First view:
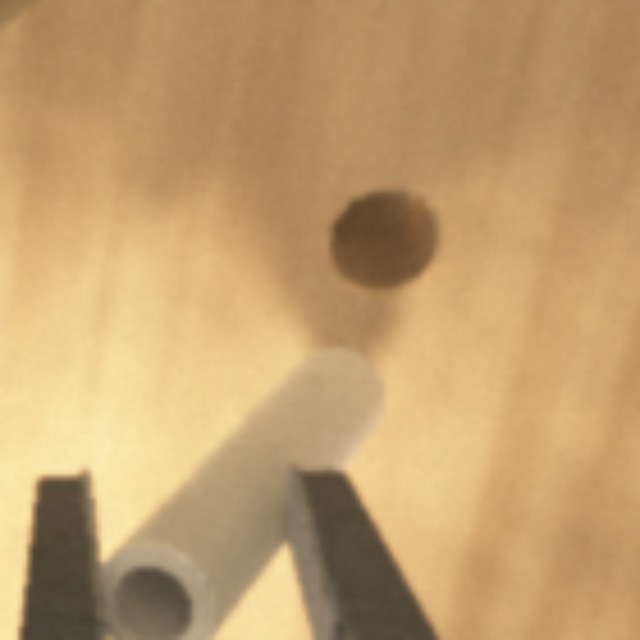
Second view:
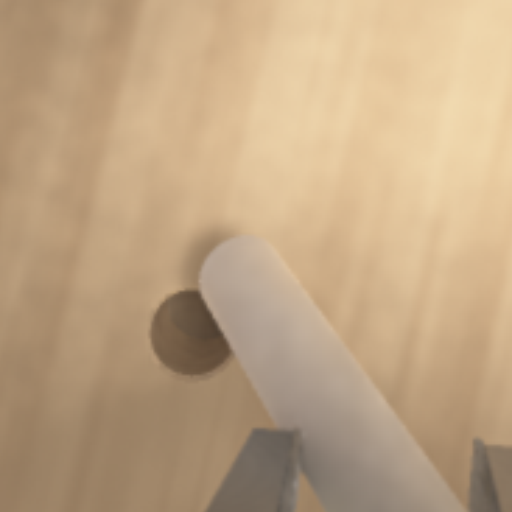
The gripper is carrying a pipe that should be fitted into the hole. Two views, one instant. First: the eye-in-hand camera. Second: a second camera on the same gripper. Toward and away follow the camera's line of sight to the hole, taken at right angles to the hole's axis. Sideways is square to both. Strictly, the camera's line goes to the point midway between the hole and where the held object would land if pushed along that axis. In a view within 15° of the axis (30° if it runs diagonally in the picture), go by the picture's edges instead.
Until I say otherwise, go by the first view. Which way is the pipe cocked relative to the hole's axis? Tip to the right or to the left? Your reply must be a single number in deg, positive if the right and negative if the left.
+18
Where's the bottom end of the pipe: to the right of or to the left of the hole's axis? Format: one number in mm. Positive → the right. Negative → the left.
-10.2
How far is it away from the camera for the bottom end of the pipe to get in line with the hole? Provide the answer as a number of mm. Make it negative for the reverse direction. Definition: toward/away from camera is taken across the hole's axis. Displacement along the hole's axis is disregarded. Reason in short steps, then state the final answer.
The first view: tip at x=337, y=394, hole at x=385, y=243
The second view: tip at x=239, y=274, hole at x=193, y=333
Let g be the gap along the axis, d the offset away from the first view's camera, and s the offset to the right in the first view
s ≈ -10.2 mm
In the first view it looks 12.2 mm out along the axis: 0.43 g + 0.9 d + 0.05 s = 12.2
In the second view it looks -8.2 mm out along the axis: 0.34 g - 0.73 d + 0.59 s = -8.2
Solving: g = 11.8 mm, d = 8.5 mm
=> -8.5
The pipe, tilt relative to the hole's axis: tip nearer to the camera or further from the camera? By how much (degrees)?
Further, 18°
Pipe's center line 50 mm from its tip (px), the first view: x=179, y=574
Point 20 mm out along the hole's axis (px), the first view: x=422, y=325
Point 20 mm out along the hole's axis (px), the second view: x=169, y=393
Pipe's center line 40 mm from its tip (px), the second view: x=364, y=465
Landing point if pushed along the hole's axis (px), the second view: x=248, y=247
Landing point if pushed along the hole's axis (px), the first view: x=320, y=344
